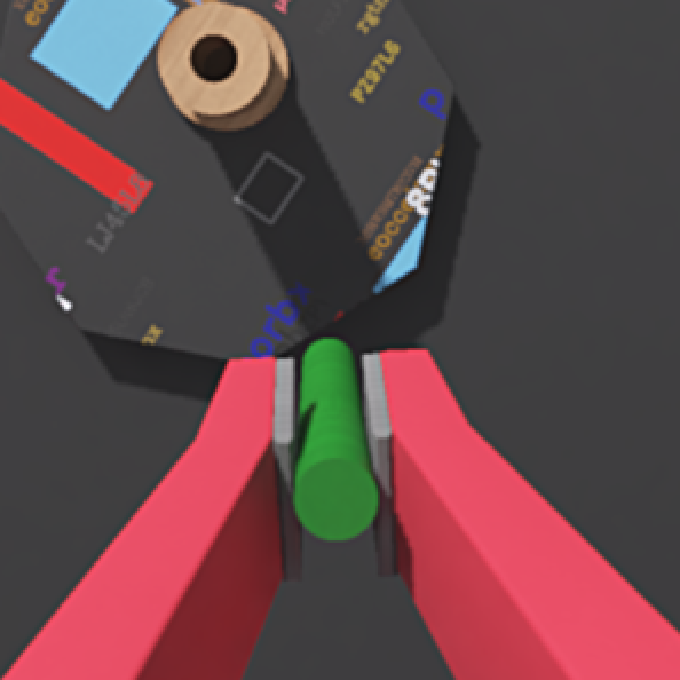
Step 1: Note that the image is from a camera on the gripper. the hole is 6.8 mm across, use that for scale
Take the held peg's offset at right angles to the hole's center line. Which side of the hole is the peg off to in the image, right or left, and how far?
Right, 15.8 mm

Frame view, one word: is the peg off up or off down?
down

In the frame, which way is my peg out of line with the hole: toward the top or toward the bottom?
bottom
